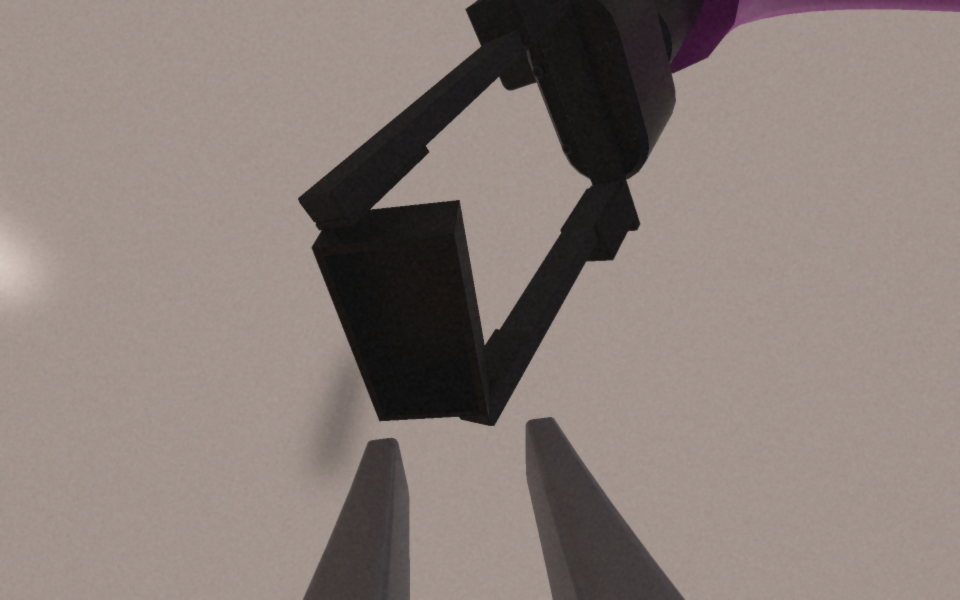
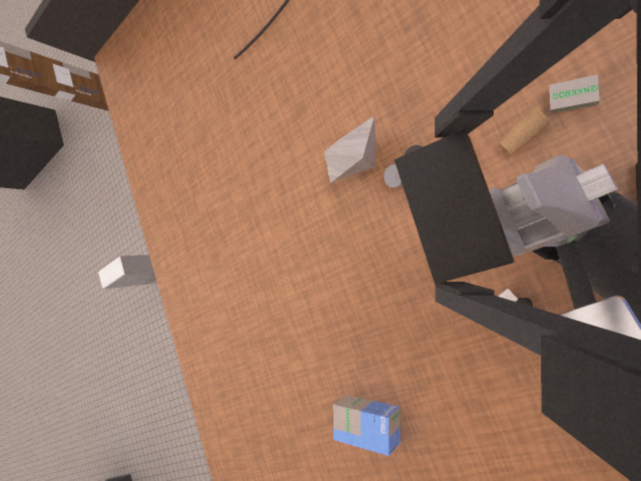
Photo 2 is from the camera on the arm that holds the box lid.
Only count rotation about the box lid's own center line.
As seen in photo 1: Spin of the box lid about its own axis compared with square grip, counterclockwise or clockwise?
Clockwise
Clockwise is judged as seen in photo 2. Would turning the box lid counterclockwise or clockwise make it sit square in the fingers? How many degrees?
17.9 degrees clockwise
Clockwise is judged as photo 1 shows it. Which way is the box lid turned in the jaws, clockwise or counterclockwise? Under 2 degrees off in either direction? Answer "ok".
Clockwise
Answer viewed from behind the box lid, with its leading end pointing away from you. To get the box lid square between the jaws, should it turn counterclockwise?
No
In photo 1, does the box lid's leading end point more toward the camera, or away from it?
Toward
